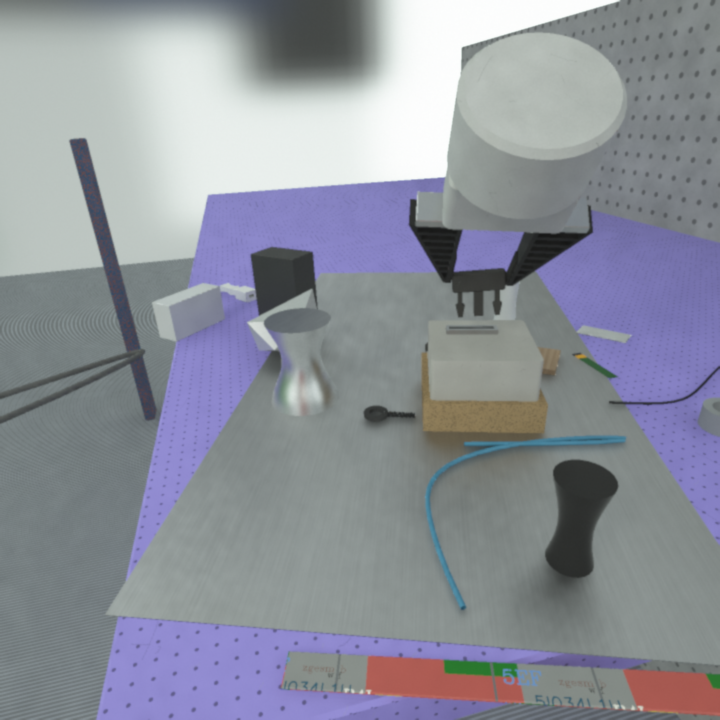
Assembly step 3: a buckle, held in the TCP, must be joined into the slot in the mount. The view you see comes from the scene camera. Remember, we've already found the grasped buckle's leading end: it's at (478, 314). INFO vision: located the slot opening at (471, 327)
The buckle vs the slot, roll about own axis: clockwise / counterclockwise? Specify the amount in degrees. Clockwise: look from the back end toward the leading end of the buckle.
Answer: 0°
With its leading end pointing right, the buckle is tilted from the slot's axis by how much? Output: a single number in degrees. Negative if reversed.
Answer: 3
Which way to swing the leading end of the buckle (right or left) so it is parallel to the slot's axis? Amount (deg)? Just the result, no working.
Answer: left, 3°
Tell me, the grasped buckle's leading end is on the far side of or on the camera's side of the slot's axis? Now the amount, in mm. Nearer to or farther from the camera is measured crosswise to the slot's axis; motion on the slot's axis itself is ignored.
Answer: camera's side, 1.7 mm
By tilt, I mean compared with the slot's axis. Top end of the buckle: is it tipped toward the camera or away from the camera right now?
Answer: toward
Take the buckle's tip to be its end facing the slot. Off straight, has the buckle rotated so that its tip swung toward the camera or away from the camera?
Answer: Away from the camera
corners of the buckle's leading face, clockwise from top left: (457, 314), (498, 312), (499, 315), (458, 317)
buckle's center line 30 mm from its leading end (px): (478, 277)
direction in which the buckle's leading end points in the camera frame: [0.12, 0.86, 0.50]
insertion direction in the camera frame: [0.04, 0.90, 0.44]
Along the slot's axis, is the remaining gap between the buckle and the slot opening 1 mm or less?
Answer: no
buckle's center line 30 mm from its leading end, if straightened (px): (481, 276)
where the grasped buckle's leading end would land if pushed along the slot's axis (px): (477, 328)
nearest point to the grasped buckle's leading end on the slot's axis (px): (472, 313)
